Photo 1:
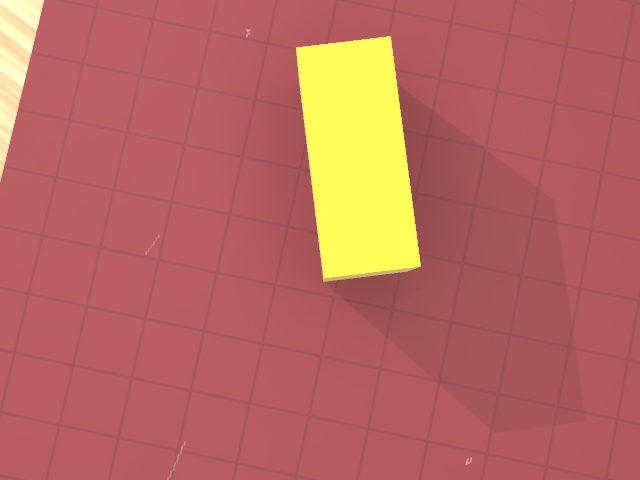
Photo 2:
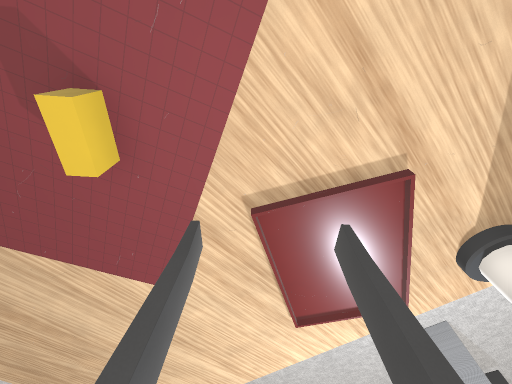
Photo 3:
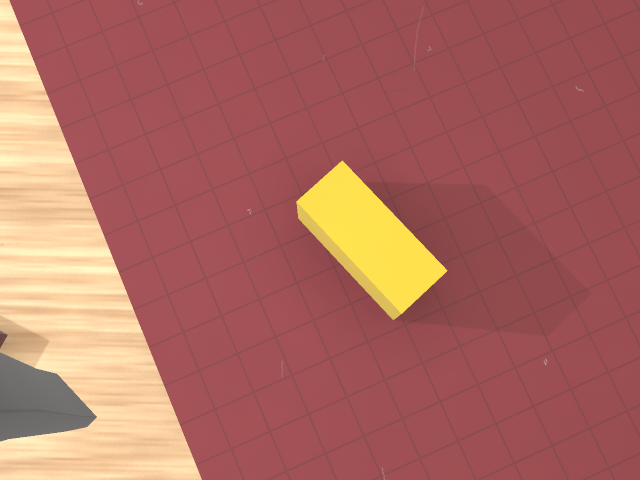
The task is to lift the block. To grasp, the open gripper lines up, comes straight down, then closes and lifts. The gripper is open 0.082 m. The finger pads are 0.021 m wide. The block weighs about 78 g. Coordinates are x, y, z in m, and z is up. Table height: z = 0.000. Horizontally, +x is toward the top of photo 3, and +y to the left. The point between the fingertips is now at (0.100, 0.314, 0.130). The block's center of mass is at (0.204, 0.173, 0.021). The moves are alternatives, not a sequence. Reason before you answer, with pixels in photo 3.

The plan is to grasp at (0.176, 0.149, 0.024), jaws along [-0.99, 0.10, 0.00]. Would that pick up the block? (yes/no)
Open fingertips: (413, 385) and (427, 216)
Their height above the table: 0.024 m
Way in: clear.
The fingers overlap it by 0.017 m from their tips.
They meet a corner or a slope.
That's too steep for friction to hold.
Answer: no

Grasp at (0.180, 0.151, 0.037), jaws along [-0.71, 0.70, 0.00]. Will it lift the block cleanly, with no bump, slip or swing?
Open fingertips: (359, 350) and (480, 225)
Their height above the table: 0.037 m
Way in: clear.
The fingers overlap it by 0.004 m from their tips.
Width at the pads: 0.029 m
Once gripped, the pads press on it head-on.
Weight: about 78 g
Center of mass: (368, 243), 0.030 m horizontally from the middle of where it's gripped
The pads can hold that.
Answer: Yes

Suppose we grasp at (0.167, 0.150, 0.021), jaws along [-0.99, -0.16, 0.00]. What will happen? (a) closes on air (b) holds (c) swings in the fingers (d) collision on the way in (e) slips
Open fingertips: (403, 235) and (433, 403)
Their height above the table: 0.021 m
Way in: a finger hits the block at (384, 221).
Answer: d
